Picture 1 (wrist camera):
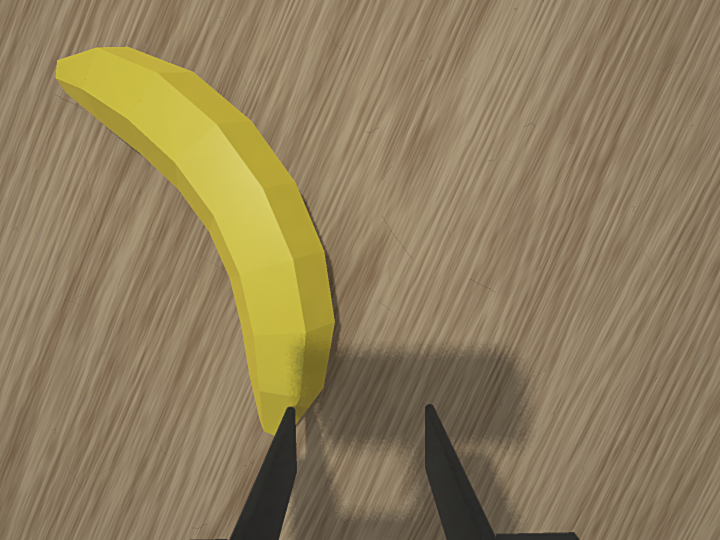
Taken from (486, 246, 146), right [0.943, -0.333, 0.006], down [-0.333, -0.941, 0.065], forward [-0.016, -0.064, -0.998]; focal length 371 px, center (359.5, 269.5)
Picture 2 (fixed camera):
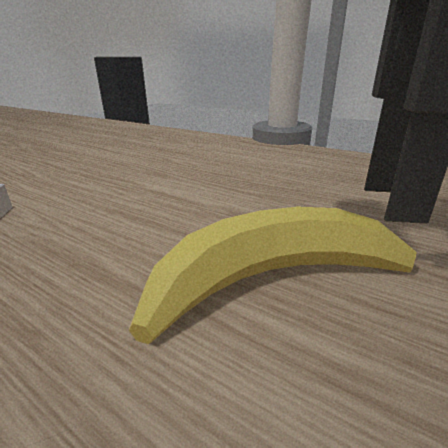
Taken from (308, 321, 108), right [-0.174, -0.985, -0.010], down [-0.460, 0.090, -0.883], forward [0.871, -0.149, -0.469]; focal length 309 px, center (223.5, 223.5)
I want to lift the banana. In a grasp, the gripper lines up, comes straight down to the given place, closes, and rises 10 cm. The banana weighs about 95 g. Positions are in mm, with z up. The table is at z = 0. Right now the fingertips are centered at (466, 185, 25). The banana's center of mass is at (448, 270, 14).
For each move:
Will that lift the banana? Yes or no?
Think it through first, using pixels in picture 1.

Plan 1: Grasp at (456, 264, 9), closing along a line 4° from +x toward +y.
Open fingertips: (208, 251) and (315, 203)
Their height above the table: 9 mm
Way in: clear.
The fingers overlap it by 21 mm from their tips.
Width at the pads: 35 mm
Once gripped, the pads press on it about 5° from head-on.
Weight: about 95 g
Center of mass: (231, 219), 9 mm horizontally from the middle of where it's gripped
The pads can hold that.
Answer: Yes
